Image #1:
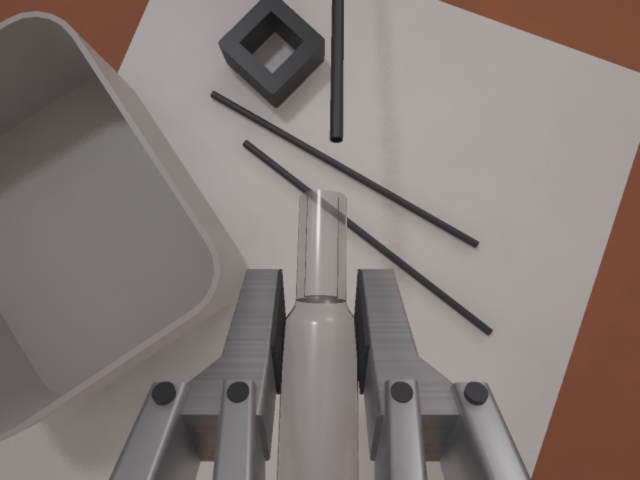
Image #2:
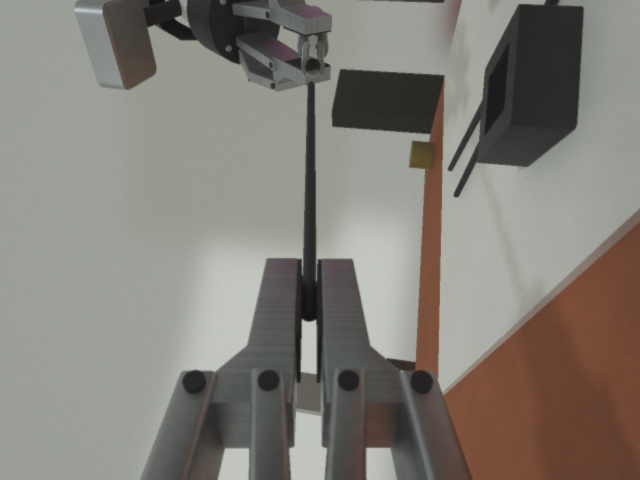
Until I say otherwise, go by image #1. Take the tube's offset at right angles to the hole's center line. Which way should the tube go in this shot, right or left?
It should go left.
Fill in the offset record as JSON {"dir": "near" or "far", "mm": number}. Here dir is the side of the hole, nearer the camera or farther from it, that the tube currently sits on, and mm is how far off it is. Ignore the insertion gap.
{"dir": "near", "mm": 0.9}
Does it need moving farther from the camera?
Yes.
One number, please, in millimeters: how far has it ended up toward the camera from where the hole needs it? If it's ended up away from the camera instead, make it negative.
+0.9 mm
